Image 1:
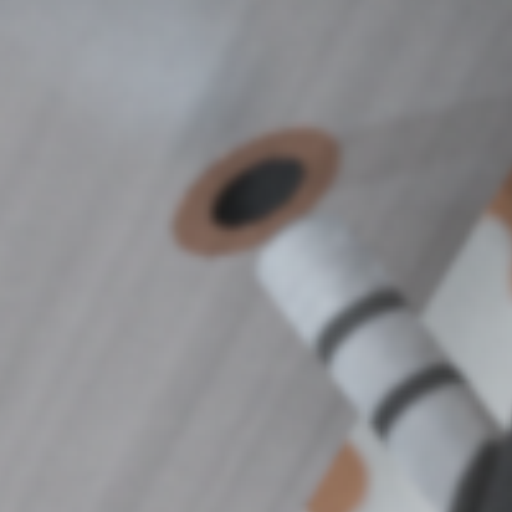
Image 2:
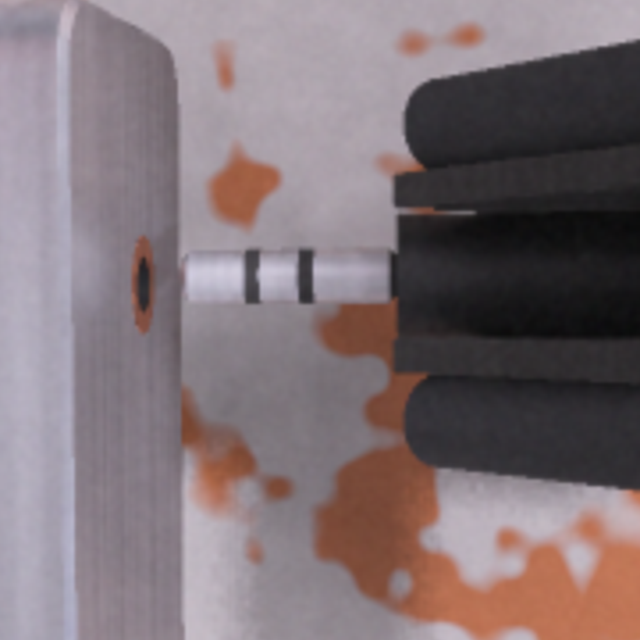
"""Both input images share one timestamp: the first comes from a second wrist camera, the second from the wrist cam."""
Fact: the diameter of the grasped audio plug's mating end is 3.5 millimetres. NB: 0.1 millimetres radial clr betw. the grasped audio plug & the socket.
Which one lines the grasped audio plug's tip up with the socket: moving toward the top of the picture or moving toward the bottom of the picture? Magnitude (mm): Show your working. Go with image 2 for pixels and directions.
Leading end at [183, 277], socket at [143, 284]
Gap along the axis ≈ 2.8 mm
Pushed straight in, it lands at [141, 277]
Its miss has a component of 7.7 px toward the top of the picture
Scale that way ≈ 15.21 px/mm
Offset = 7.7 / 15.21 = 0.5 mm
Answer: down, 0.5 mm
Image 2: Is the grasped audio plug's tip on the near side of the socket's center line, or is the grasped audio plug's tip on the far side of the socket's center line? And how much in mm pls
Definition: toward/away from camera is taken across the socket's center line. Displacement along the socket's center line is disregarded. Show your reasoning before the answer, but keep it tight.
Image 2: leading end at [183, 277], socket at [143, 284]
Image 1: leading end at [294, 238], socket at [257, 191]
Let g be the gap along the axis, d the offset away from image 2's camera, and s the offset downward in image 2
s ≈ -0.5 mm
In image 2 it looks 2.6 mm out along the axis: 0.97 g + 0.23 d = 2.6
In image 1 it looks 0.1 mm across the axis (right is positive): 0.7 d - 0.72 s = 0.1
Solving: g = 2.8 mm, d = -0.4 mm
Answer: near side, 0.4 mm
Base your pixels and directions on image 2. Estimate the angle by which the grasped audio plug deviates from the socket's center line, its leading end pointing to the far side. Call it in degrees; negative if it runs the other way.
-2
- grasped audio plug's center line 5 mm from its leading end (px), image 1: [371, 341]
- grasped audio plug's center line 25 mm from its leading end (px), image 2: [573, 274]
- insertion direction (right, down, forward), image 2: [-0.98, 0.00, 0.21]
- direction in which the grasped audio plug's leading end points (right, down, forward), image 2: [-0.99, 0.00, 0.17]
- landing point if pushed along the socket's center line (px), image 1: [254, 182]
